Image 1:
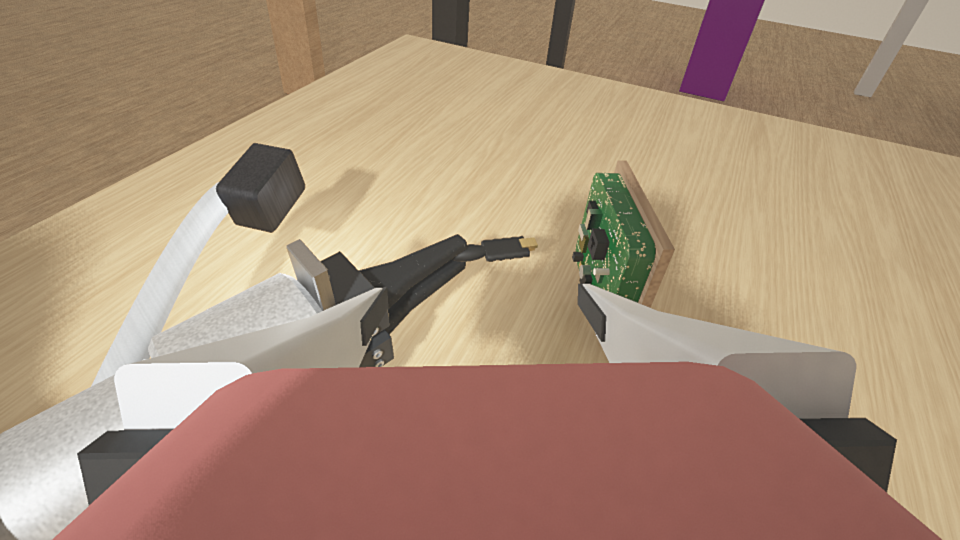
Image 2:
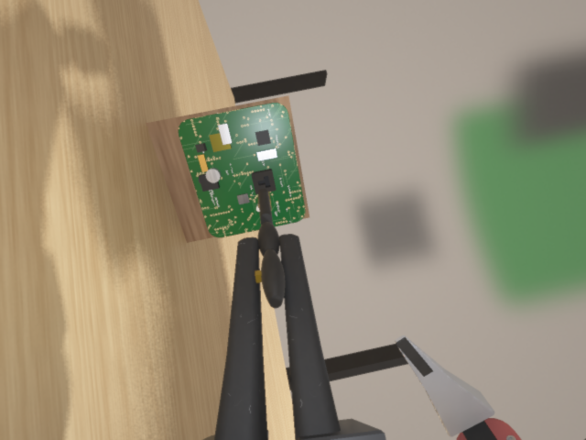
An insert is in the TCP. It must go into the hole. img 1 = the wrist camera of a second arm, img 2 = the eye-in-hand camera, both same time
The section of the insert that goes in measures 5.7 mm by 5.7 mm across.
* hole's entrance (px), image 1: (592, 244)

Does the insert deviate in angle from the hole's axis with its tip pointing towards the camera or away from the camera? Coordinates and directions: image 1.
away

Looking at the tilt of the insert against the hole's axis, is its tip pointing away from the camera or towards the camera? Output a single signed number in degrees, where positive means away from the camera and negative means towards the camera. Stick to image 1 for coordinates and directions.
+10

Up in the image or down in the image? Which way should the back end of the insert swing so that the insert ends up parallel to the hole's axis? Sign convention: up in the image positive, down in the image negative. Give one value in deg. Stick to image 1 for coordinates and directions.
+7
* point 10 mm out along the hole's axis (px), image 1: (573, 244)
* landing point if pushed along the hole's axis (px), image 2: (264, 184)
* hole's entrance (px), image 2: (263, 182)
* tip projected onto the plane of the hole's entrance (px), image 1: (593, 246)
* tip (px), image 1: (535, 245)
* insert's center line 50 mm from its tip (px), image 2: (271, 267)
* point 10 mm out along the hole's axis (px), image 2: (263, 186)
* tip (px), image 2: (263, 197)
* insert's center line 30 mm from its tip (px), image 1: (477, 251)
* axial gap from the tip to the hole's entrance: 29.8 mm
